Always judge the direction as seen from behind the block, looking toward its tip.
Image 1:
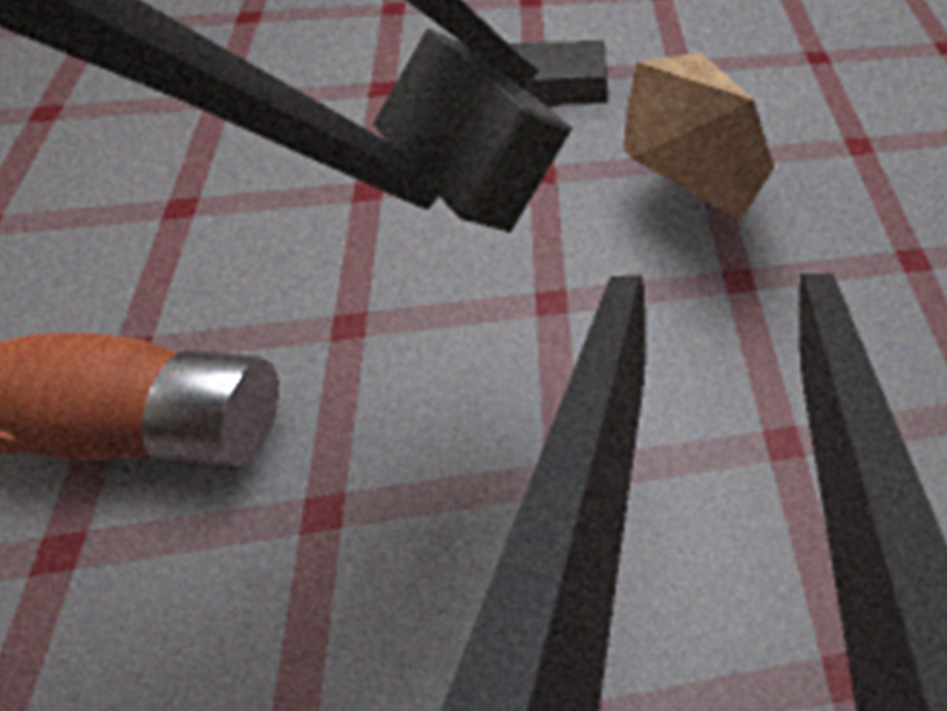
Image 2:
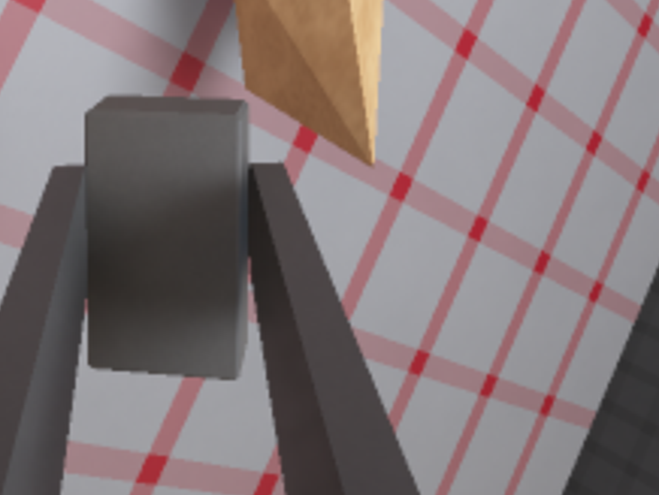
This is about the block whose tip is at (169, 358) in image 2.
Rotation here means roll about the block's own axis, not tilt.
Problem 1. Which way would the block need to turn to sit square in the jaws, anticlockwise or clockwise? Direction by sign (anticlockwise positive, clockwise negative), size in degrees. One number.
10.6
